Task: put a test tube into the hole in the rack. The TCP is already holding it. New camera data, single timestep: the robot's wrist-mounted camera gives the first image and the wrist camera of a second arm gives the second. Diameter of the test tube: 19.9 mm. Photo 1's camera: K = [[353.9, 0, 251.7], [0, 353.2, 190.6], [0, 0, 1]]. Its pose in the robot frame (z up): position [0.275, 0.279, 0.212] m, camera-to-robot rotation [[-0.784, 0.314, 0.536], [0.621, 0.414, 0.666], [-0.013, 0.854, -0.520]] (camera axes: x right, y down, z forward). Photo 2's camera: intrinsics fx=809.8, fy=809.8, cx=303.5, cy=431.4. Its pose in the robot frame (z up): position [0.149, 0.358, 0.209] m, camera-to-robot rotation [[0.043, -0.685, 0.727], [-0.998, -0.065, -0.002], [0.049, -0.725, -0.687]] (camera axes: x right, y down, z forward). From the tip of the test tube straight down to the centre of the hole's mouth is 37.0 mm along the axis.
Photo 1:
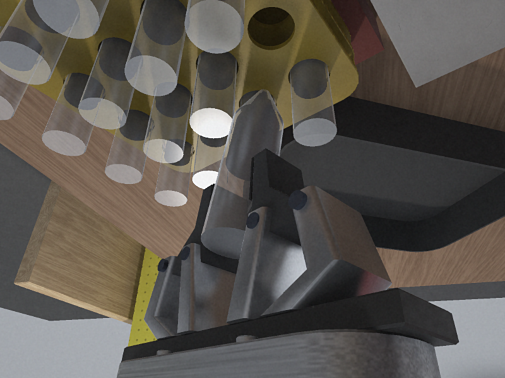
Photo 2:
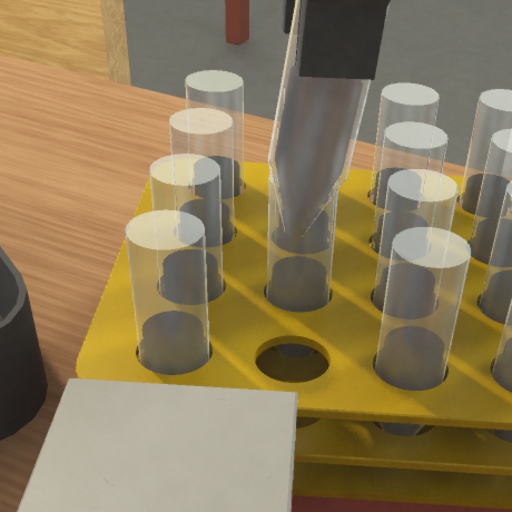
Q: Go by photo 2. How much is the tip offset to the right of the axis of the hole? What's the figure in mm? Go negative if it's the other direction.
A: -1.2

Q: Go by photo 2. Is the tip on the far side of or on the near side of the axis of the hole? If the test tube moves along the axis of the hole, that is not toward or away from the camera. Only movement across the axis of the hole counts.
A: far side

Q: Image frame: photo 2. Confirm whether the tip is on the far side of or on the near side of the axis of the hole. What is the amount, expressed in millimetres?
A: 5.3 mm to the far side

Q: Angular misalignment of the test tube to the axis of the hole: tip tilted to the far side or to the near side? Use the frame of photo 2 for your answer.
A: near side

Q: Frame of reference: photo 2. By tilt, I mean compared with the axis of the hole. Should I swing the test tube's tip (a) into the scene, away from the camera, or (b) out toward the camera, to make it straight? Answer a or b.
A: a
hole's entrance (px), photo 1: [271, 29]
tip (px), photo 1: [264, 94]
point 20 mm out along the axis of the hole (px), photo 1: [271, 58]
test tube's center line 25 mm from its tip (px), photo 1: [255, 137]
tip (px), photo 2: [294, 232]
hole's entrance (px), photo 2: [292, 358]
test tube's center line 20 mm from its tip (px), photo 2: [309, 158]
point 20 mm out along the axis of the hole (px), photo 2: [295, 299]
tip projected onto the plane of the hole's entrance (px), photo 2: [288, 346]
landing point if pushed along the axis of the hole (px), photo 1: [263, 38]
